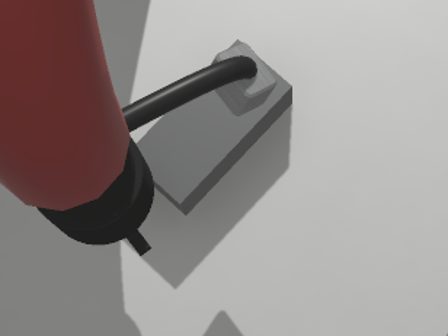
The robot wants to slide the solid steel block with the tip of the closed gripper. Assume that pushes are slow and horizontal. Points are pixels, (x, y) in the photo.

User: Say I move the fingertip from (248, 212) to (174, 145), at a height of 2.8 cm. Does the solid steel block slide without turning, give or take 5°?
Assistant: No
